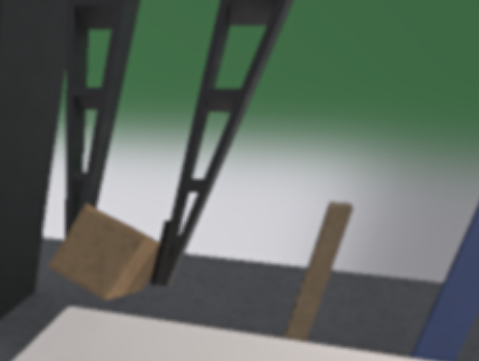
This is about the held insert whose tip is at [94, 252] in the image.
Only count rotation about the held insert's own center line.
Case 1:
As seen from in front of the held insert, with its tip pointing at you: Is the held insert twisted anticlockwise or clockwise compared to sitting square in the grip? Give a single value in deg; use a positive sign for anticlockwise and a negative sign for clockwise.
-22.2
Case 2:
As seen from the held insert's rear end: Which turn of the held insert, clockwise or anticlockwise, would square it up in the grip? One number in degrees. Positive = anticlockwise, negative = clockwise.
-22.2
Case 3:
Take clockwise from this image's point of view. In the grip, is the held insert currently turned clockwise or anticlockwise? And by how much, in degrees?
Clockwise, 22.2°
